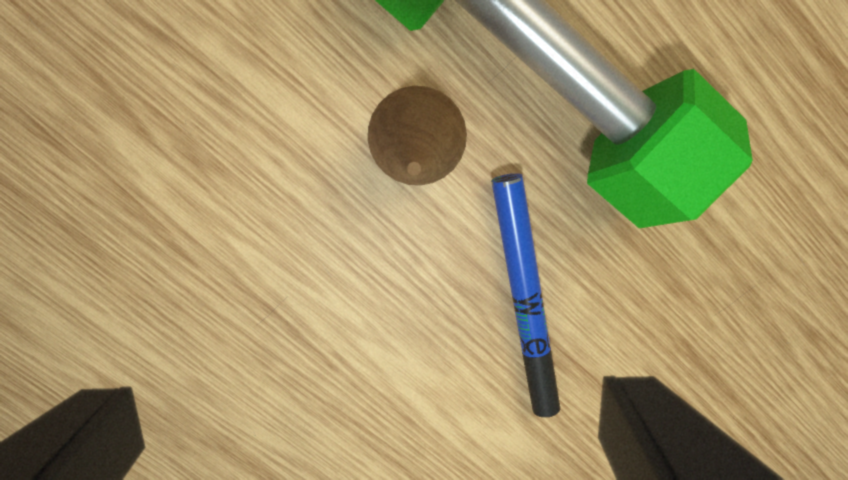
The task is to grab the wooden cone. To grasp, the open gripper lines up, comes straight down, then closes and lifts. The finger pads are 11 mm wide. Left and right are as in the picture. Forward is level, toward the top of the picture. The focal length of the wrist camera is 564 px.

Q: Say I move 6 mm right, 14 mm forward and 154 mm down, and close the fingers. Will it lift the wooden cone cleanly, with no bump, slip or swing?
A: Yes

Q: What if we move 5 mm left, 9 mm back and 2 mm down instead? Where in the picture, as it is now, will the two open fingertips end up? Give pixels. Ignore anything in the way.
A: (123, 455) and (558, 446)

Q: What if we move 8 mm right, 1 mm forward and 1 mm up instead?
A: (190, 416) and (657, 406)

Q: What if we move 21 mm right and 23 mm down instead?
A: (305, 342) and (673, 333)

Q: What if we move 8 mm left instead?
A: (86, 416) and (545, 406)
